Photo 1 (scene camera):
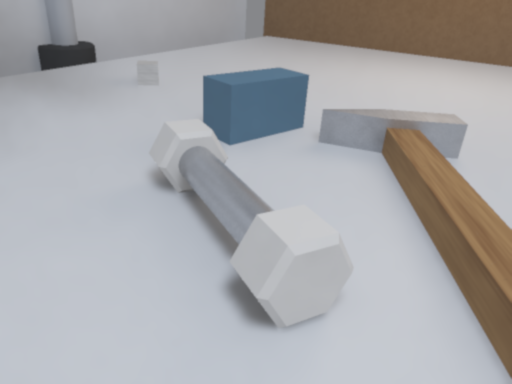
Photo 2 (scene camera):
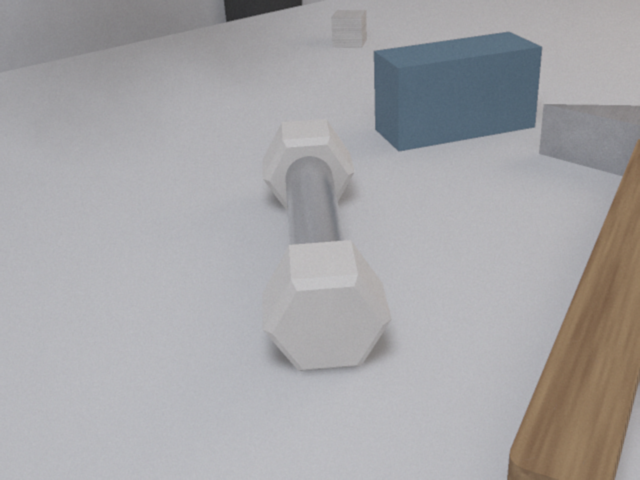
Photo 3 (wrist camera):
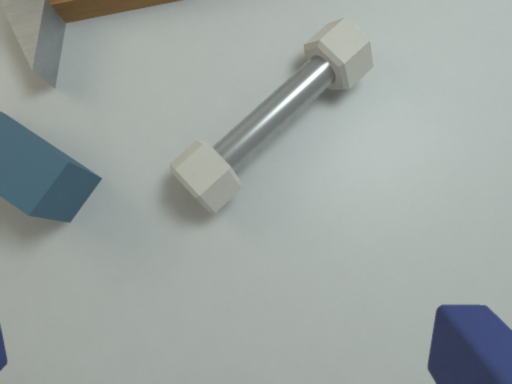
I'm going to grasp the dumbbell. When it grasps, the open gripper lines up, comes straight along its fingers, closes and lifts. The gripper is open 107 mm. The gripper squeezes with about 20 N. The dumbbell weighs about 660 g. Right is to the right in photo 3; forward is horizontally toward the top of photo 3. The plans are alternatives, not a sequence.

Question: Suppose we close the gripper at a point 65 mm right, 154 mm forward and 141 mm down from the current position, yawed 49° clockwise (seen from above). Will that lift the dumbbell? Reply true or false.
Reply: false

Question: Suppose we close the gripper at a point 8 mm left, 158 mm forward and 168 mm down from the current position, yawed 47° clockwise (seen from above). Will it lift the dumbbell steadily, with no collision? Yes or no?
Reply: No
